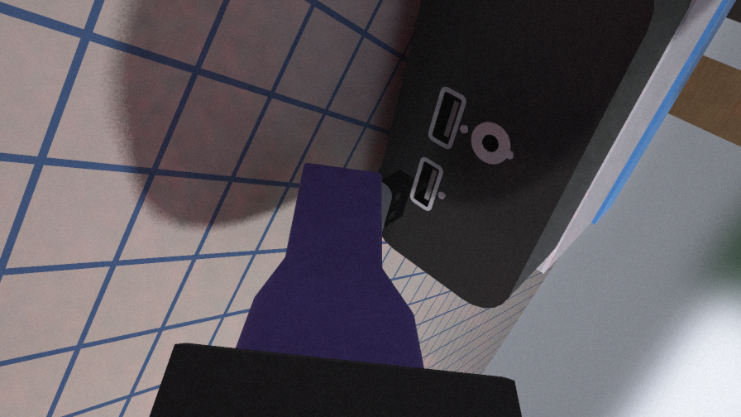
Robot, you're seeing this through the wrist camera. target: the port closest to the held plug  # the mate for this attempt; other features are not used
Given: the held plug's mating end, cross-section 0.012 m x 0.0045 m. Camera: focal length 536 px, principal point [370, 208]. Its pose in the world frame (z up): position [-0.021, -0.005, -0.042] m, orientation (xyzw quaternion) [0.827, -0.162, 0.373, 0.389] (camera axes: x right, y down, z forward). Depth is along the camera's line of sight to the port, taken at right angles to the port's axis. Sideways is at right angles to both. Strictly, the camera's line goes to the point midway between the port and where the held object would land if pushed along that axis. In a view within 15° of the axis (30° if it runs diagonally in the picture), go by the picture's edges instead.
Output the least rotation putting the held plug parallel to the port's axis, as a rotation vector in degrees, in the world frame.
[0, -1, 2]
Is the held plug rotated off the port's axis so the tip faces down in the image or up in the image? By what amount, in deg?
0°
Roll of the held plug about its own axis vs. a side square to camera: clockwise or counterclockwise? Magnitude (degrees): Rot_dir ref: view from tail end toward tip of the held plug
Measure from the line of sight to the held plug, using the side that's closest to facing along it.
Counterclockwise, 34°
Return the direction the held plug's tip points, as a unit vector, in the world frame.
[0.96, -0.28, -0.02]
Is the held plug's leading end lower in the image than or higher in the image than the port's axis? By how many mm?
Higher, 1.4 mm
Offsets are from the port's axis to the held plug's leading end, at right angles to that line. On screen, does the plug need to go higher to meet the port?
No
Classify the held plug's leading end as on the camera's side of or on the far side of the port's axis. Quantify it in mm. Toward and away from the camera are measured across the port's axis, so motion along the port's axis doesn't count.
Camera's side, 1.4 mm
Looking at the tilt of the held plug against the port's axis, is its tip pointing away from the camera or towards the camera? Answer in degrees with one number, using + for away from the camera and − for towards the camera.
3
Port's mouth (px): [426, 184]
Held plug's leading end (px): [401, 193]
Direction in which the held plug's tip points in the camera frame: [0.62, -0.37, 0.69]
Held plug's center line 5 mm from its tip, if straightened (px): [388, 200]
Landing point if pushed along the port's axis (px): [426, 177]
